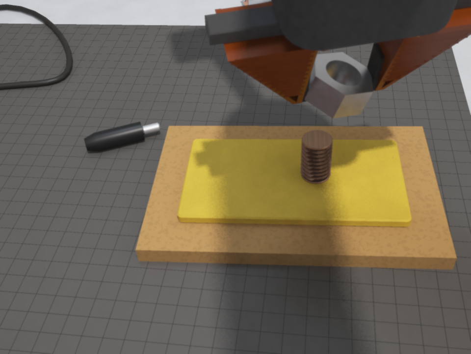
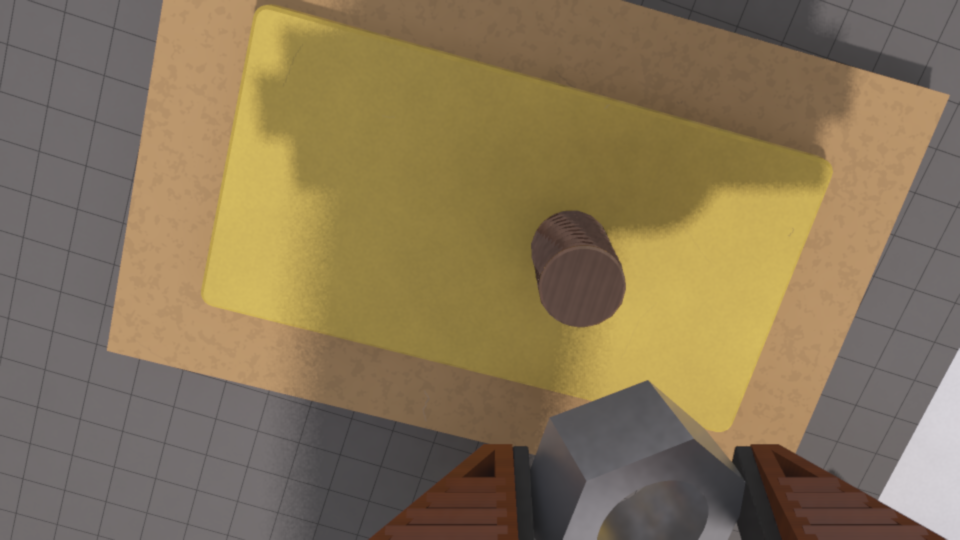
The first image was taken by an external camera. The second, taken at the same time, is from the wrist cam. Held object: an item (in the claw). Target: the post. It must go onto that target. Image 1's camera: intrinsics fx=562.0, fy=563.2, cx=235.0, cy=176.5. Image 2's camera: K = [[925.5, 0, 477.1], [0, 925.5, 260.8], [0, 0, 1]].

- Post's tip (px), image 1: (317, 138)
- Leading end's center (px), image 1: (331, 96)
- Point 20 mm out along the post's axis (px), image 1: (318, 106)
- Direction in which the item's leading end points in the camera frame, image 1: [-0.25, 0.63, 0.74]
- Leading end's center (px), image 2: (611, 463)
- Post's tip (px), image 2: (582, 287)
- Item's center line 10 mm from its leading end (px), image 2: (641, 510)
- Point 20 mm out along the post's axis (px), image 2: (596, 331)
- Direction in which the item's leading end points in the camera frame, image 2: [-0.28, -0.45, 0.85]
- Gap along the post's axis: 35.2 mm
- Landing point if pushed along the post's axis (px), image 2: (585, 362)
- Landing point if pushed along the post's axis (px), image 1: (327, 156)

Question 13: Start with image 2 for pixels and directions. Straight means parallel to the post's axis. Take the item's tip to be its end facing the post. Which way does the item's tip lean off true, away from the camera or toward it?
Toward

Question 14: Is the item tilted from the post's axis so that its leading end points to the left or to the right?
Left

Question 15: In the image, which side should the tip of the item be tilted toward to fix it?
Right

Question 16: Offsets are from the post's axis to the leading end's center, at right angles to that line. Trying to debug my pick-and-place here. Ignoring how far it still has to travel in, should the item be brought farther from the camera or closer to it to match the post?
Closer

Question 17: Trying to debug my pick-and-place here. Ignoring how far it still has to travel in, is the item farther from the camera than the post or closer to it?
Farther
